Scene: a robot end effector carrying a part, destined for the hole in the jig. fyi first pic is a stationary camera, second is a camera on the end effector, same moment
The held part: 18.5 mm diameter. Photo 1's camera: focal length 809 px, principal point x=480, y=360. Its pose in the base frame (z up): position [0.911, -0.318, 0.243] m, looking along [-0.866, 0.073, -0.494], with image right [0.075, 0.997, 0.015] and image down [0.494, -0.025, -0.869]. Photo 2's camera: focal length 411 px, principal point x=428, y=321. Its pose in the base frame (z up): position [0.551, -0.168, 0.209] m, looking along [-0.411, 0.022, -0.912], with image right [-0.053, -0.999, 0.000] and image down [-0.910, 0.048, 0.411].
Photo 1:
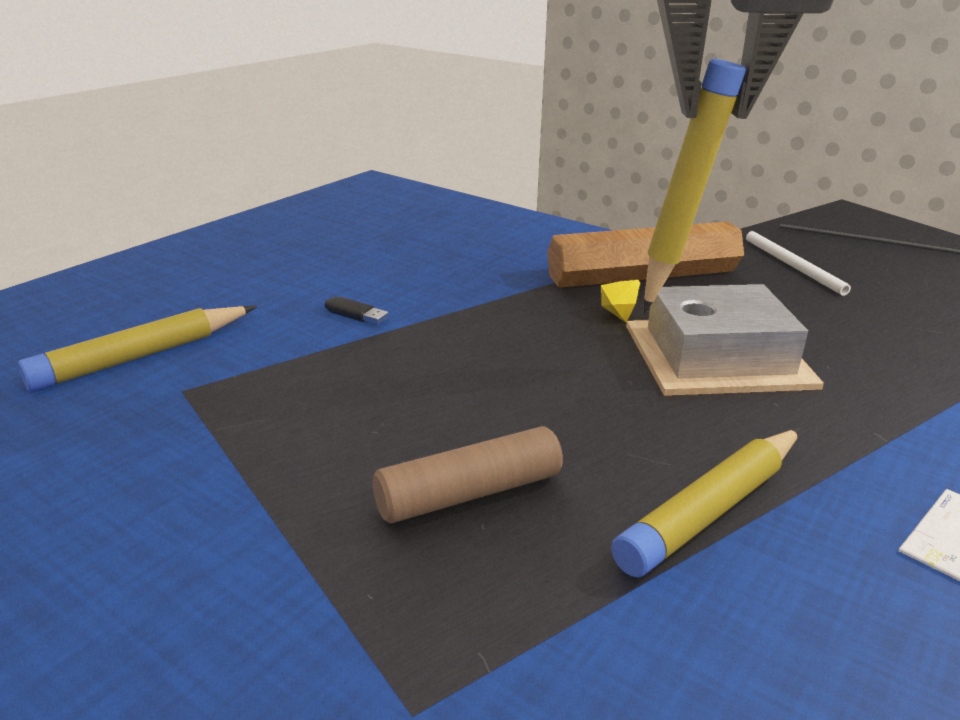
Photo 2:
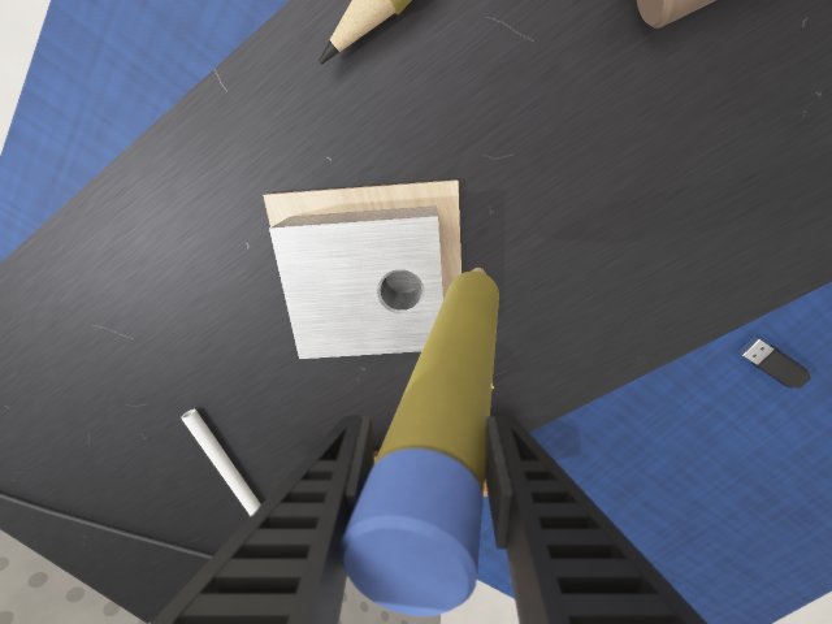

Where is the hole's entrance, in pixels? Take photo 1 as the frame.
x=698, y=308

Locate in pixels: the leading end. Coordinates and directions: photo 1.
x=644, y=313

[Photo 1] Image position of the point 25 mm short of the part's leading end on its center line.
x=657, y=274

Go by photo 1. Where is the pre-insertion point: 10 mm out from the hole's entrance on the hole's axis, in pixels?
x=700, y=292

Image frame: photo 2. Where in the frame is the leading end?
x=480, y=268

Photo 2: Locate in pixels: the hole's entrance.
x=400, y=292

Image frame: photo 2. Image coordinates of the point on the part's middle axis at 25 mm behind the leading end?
x=475, y=286

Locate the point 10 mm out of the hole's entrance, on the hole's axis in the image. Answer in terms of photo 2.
x=399, y=300

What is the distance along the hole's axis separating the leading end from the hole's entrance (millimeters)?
2.5

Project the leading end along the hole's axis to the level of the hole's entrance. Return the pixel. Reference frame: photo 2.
x=479, y=266

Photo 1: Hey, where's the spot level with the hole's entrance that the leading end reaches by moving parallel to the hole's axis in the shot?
x=644, y=317

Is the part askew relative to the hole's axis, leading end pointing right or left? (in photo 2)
right

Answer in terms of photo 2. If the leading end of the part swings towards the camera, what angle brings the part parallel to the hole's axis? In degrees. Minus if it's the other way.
+1

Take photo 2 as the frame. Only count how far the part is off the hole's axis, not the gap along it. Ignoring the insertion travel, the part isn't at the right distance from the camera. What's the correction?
Move it farther from the camera.

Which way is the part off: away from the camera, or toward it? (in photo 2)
toward
